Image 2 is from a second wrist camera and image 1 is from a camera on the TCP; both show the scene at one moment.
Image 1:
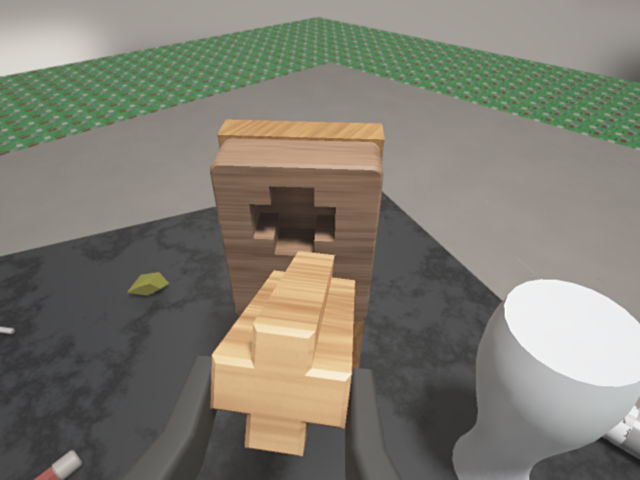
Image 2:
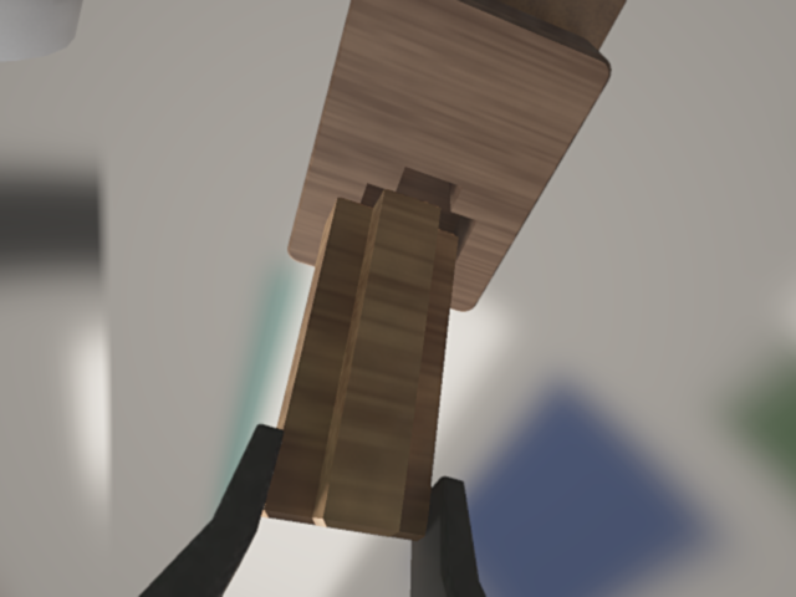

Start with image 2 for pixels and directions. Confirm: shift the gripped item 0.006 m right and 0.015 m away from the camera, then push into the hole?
Not yet. Swing the gripped item's rear end 4° right and 26° toward the camera, pivoting on its tip. Twist it 3° counterclockwise, as seen from its rear end. Then make that move, and push it straight in.
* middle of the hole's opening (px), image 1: [293, 223]
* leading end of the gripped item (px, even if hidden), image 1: [312, 291]
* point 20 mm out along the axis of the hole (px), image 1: [287, 254]
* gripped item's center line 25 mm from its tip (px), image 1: [304, 316]
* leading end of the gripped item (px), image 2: [391, 227]
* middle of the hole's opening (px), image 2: [412, 226]
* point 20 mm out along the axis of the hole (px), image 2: [411, 263]
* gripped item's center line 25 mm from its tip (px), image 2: [375, 319]
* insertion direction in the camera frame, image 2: [0.05, -0.62, 0.78]
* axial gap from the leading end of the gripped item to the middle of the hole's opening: 0.026 m
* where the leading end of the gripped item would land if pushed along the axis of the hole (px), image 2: [396, 180]
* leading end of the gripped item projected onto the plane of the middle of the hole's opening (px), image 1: [316, 247]
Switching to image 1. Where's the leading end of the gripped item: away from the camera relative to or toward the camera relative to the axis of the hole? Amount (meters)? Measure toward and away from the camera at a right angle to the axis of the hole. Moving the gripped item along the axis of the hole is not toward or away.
away, 0.011 m
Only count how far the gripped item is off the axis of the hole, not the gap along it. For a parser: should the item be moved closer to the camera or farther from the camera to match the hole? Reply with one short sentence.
It should be moved closer to the camera.
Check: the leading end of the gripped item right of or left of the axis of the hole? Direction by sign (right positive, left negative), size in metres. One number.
0.011
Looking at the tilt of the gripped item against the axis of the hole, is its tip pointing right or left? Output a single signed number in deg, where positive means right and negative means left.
6
